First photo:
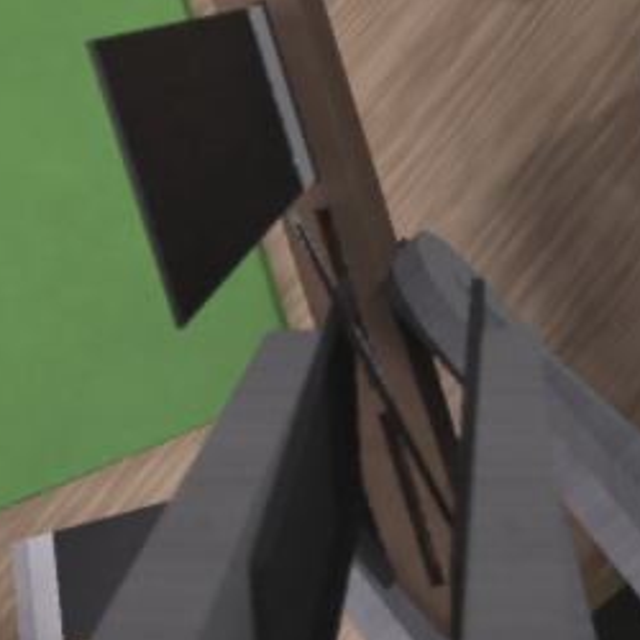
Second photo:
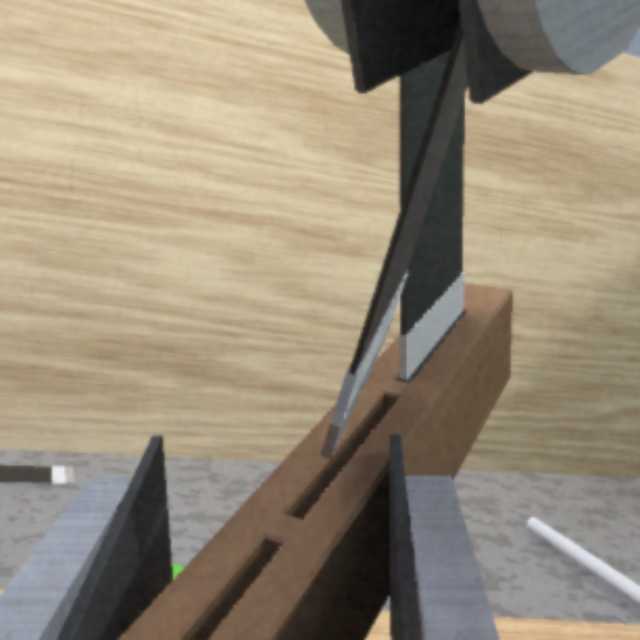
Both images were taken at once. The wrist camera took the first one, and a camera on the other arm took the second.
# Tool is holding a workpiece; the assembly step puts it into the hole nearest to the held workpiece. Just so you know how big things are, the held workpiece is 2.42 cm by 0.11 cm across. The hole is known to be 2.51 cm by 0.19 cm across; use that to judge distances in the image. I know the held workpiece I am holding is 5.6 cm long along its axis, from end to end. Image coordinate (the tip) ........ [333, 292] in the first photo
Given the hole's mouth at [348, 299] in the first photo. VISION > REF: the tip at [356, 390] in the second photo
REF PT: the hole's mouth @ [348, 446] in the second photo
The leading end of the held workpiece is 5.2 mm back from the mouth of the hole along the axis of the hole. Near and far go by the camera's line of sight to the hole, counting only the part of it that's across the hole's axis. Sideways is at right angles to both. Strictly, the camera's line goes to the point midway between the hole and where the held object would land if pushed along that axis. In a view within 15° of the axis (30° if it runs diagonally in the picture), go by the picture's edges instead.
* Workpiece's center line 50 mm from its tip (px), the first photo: [412, 447]
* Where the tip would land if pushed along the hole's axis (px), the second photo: [357, 432]
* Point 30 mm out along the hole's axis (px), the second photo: [341, 179]
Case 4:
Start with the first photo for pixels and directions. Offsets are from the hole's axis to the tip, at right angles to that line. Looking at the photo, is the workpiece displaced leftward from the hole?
Yes
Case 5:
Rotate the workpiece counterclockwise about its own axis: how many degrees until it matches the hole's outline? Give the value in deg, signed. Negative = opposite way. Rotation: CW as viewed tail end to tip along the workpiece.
-10
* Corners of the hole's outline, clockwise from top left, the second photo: [383, 392], [398, 395], [301, 517], [283, 512]
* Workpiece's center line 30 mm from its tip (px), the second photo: [437, 142]
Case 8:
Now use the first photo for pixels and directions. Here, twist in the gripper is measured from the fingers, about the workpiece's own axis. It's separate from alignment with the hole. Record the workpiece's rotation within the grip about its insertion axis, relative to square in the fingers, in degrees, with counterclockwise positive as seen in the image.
+27°
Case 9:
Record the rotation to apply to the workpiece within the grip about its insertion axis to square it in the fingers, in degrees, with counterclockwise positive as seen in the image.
-27°
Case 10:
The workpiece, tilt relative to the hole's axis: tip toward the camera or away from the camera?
Away
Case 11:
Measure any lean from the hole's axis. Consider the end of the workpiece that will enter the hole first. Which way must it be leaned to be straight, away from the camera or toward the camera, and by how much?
Toward the camera, 12°
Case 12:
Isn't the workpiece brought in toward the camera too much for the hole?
Yes
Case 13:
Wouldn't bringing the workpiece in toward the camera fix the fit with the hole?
No
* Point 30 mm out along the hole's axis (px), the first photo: [300, 400]
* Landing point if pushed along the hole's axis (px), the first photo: [340, 278]
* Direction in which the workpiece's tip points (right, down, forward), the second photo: [-0.25, 0.89, 0.38]
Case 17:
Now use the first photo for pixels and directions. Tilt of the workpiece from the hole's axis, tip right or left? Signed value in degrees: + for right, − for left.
-13
